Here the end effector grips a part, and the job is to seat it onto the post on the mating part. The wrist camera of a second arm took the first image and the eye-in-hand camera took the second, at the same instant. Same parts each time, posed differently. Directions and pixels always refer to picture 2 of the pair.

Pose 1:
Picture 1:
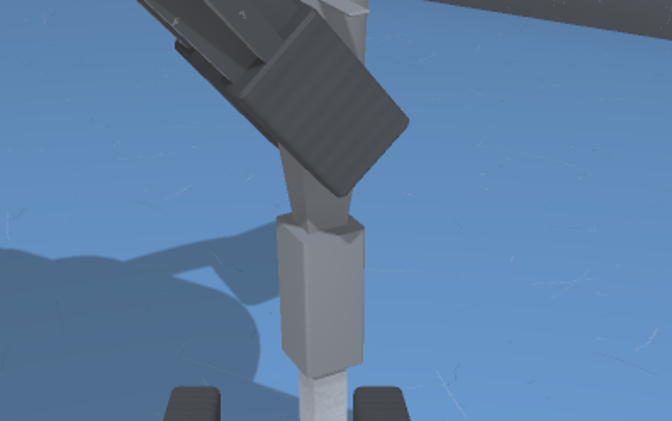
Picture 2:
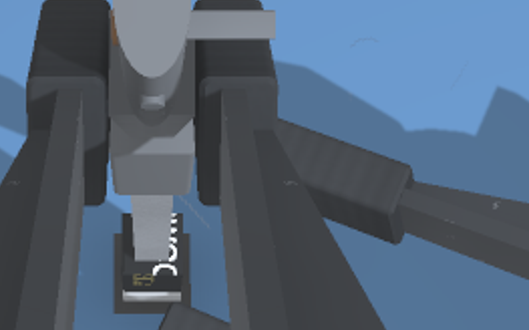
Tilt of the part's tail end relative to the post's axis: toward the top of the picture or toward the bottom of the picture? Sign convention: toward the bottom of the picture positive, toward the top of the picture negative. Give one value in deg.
0

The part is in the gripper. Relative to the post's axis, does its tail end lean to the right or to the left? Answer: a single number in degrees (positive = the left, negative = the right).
0

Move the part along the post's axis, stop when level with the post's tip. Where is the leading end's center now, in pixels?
(152, 160)

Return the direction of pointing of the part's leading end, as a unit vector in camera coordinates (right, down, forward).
[0.00, 0.32, 0.95]

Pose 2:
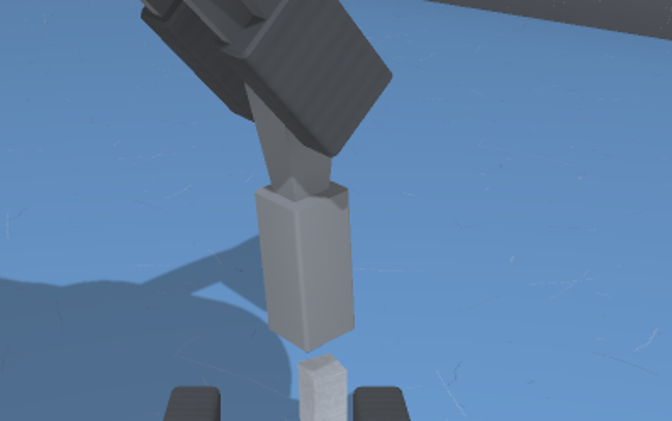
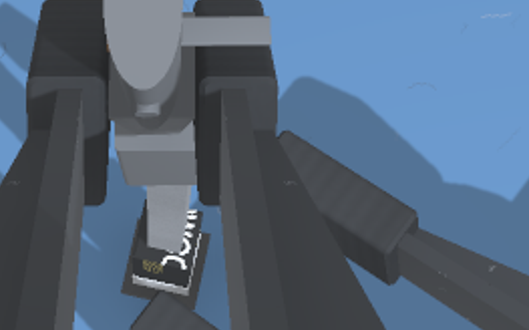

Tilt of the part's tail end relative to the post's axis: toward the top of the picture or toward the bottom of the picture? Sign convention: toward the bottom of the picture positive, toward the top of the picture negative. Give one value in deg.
2

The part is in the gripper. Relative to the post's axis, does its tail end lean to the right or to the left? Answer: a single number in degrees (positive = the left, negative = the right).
2

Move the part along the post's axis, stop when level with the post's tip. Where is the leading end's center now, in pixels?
(162, 159)

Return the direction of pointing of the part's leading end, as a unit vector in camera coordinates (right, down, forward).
[0.03, 0.29, 0.96]

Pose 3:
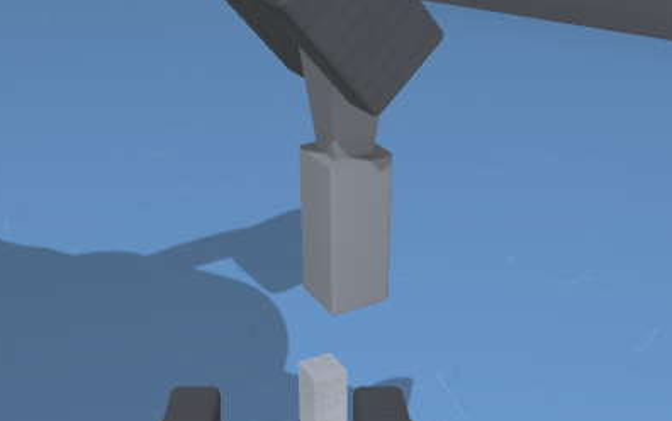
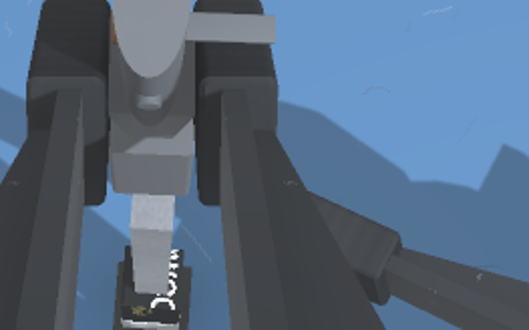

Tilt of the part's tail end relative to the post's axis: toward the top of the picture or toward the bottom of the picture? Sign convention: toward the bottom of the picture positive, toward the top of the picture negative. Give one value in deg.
0

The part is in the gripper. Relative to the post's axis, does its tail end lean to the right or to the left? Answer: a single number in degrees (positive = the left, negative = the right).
0

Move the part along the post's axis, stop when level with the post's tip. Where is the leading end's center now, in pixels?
(152, 176)

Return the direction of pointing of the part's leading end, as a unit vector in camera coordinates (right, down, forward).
[0.00, 0.32, 0.95]
